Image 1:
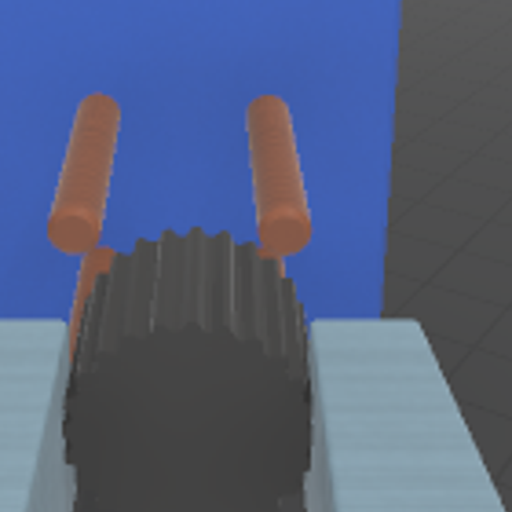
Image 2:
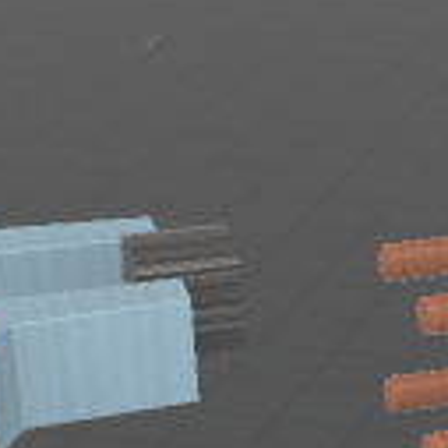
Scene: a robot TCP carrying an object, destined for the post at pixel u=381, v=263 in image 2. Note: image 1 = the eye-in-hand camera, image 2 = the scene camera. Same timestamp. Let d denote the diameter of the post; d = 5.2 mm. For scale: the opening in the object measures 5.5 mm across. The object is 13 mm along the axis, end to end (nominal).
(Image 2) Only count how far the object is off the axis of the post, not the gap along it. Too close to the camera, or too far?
Too close.

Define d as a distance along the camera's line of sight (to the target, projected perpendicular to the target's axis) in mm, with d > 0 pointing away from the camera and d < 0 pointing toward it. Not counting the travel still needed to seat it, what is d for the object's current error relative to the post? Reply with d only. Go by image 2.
-12.1

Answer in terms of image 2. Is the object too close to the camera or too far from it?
Too close

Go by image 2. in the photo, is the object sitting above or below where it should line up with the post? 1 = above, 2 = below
2

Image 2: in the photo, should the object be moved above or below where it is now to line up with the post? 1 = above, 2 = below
1

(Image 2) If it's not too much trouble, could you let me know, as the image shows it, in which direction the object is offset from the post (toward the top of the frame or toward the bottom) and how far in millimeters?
Toward the bottom of the frame, 0.8 mm
